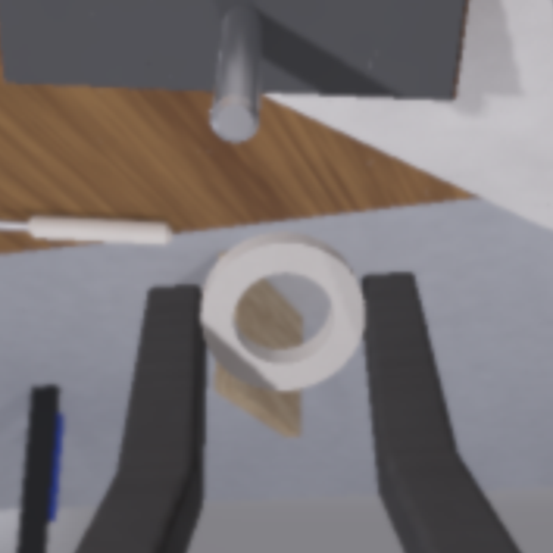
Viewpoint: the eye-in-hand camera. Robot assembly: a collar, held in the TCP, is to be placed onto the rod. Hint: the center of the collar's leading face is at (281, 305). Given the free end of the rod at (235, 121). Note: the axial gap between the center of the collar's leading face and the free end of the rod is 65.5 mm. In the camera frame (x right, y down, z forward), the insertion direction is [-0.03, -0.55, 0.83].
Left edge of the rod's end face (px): (217, 120)
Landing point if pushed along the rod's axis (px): (279, 118)
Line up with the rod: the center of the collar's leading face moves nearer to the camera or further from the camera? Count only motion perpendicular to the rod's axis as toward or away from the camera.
Further
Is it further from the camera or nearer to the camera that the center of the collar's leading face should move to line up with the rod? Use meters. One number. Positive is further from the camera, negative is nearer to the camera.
0.0010
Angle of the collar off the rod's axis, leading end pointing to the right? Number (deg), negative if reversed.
-4
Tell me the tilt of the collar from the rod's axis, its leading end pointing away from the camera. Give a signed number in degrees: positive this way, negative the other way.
6
